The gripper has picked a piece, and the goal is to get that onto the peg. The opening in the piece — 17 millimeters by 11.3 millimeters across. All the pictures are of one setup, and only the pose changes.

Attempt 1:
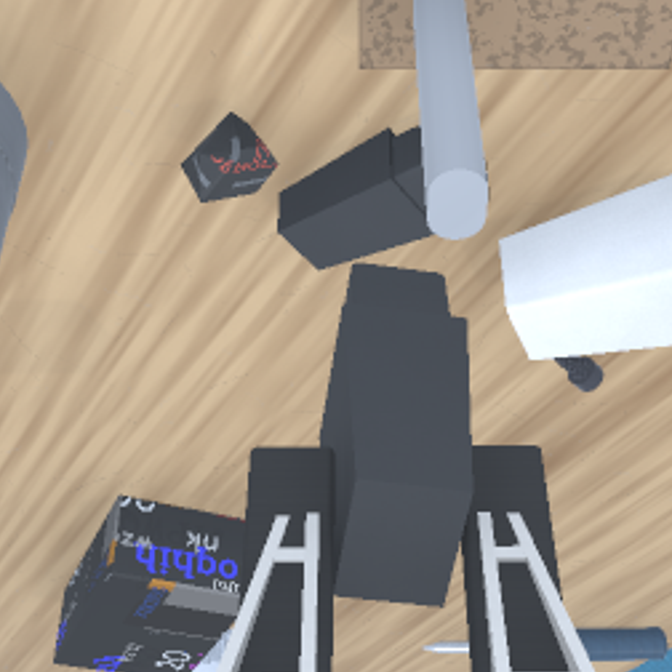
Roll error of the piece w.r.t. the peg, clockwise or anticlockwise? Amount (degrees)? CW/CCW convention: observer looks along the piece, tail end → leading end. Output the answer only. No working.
9° clockwise
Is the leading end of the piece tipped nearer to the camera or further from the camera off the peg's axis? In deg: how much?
16° further
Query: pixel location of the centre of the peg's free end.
(457, 205)

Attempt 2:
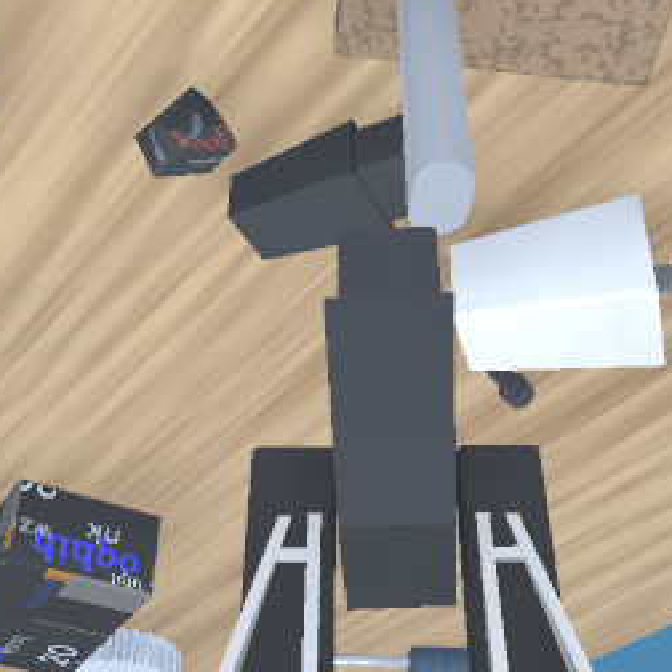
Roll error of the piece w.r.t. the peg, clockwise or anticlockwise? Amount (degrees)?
10° anticlockwise
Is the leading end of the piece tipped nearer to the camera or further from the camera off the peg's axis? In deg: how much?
0°
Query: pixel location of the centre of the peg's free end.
(441, 198)

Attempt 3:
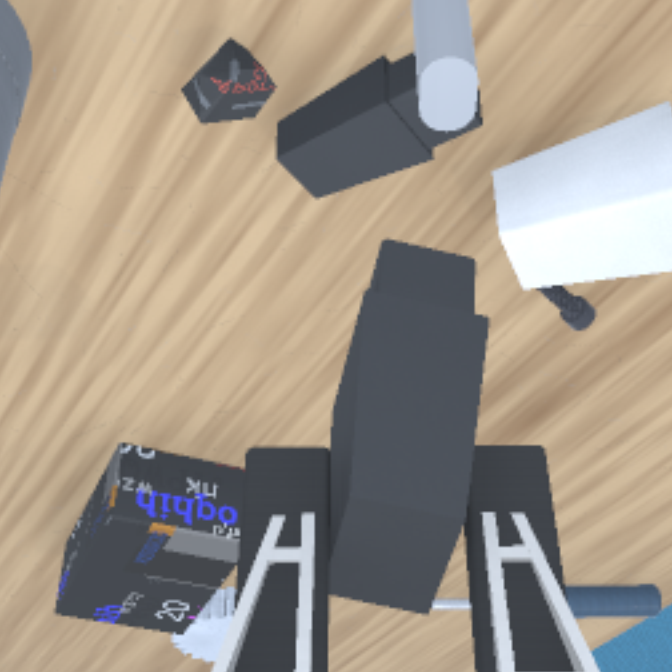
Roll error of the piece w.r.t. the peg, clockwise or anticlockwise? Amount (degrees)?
11° clockwise
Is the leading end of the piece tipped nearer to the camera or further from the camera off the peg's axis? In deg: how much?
8° further
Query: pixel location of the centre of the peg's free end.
(448, 95)

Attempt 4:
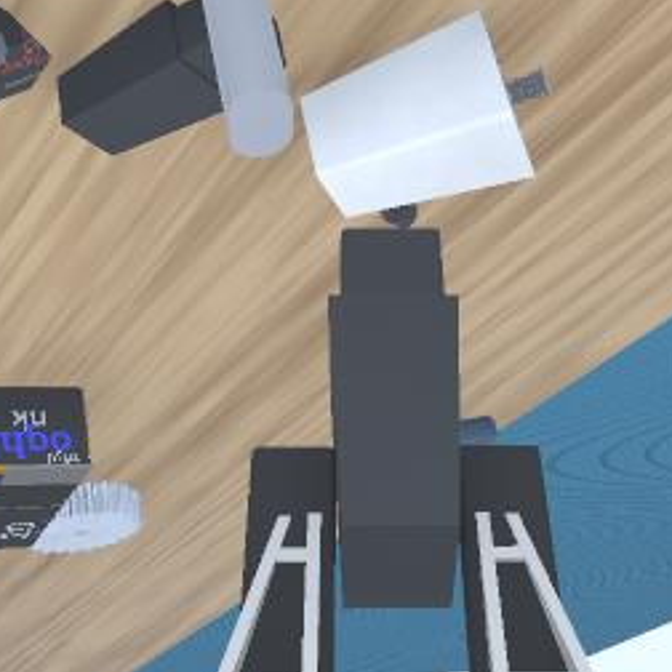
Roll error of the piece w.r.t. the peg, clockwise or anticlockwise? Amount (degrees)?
1° anticlockwise
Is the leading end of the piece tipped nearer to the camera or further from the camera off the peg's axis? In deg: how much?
13° further
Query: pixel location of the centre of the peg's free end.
(261, 124)

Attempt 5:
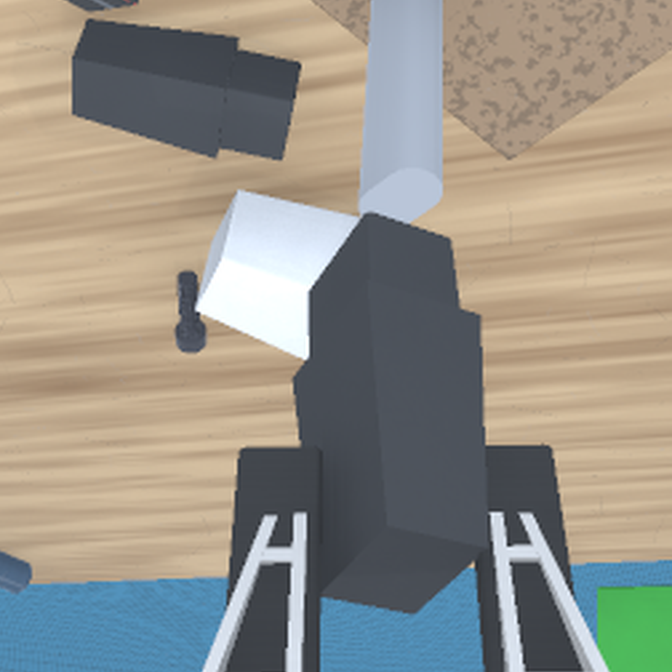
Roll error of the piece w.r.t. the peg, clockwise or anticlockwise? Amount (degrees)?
16° anticlockwise
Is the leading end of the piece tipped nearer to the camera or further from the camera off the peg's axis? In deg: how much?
1° nearer
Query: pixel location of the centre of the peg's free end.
(400, 199)

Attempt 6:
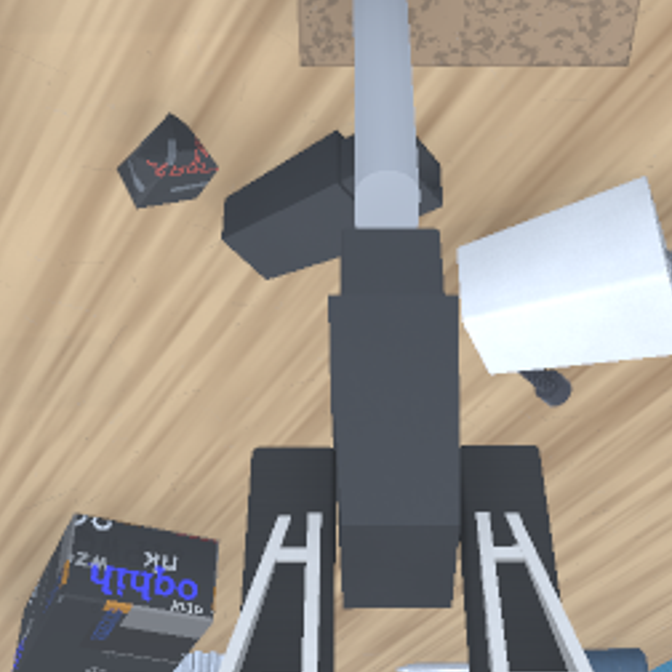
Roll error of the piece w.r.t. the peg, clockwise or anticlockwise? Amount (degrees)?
0°
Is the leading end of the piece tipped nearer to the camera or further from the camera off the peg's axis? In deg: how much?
0°
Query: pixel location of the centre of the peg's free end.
(386, 209)

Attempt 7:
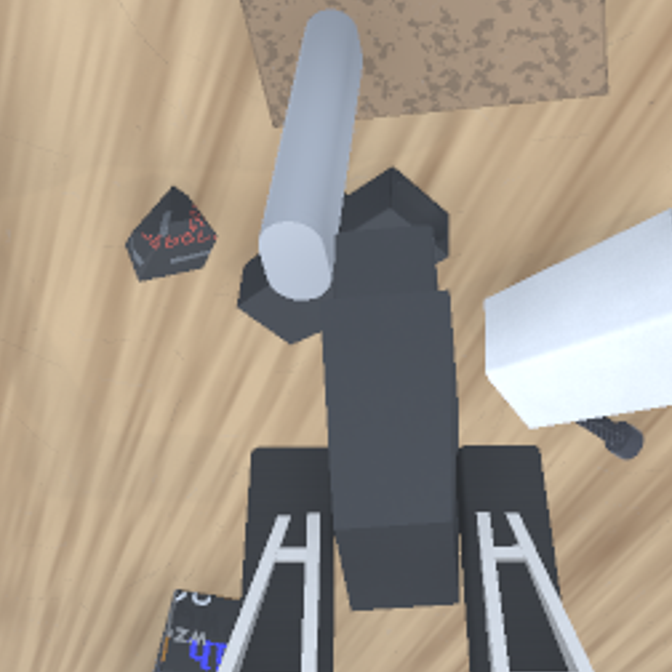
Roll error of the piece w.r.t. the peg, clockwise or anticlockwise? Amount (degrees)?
4° clockwise
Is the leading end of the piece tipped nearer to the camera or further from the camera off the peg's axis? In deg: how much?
2° nearer
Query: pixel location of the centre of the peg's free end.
(295, 261)

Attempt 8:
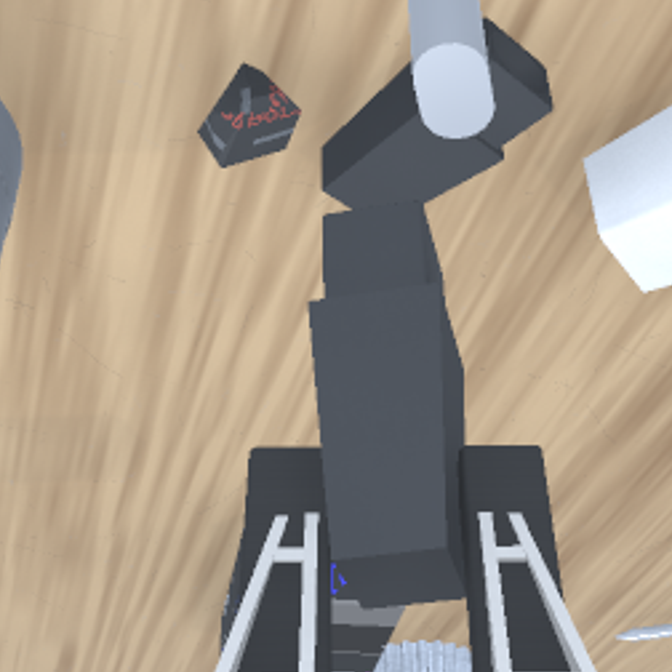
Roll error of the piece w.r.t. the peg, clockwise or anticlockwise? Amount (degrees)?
1° clockwise
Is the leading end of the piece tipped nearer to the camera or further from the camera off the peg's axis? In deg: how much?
12° nearer
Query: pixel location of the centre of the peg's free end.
(453, 92)
